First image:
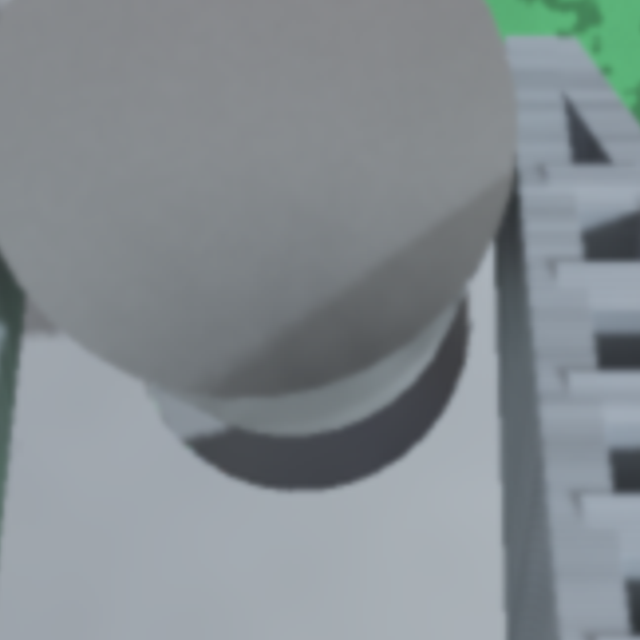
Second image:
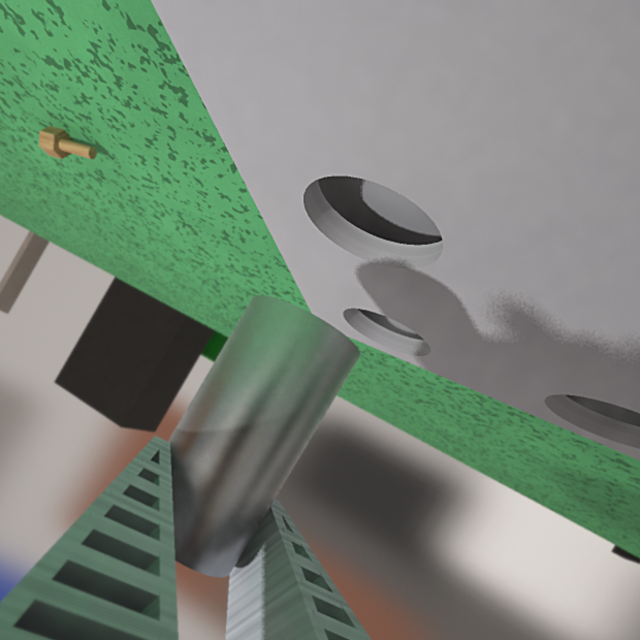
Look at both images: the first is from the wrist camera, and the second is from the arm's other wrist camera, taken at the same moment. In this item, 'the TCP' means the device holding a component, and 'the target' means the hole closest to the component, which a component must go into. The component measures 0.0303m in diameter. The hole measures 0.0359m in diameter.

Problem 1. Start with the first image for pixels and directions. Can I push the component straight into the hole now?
Yes. It's lined up and straight, so guide it straight in.
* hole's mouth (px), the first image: [301, 318]
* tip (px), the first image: [291, 263]
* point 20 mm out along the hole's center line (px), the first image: [294, 296]
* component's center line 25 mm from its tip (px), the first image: [277, 222]
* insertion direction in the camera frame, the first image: [-0.02, 0.19, 0.98]
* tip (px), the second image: [304, 327]
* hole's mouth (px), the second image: [368, 226]
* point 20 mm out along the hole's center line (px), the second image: [326, 297]
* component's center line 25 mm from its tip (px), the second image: [253, 413]
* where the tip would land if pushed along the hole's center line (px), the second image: [363, 228]
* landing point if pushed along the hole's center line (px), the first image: [301, 299]
